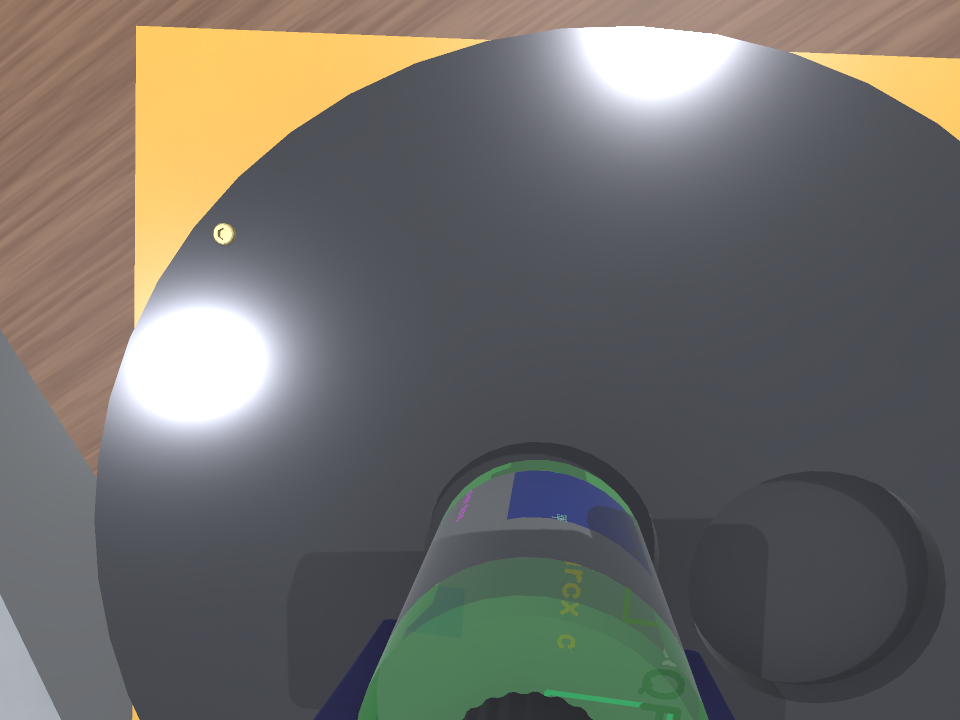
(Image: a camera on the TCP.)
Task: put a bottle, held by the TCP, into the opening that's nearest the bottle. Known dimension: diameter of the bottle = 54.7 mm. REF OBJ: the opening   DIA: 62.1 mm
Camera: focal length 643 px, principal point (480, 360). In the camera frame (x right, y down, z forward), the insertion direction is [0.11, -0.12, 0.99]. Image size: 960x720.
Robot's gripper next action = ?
It's lined up and straight, so guide it straight in.
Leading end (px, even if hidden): (538, 559)
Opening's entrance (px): (539, 556)
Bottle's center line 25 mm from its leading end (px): (537, 607)
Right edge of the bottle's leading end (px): (637, 567)
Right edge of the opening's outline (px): (658, 566)
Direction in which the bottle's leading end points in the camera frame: [0.11, -0.13, 0.99]
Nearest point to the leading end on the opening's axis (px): (539, 559)
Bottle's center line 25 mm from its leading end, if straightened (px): (536, 606)
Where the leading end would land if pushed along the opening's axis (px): (539, 556)
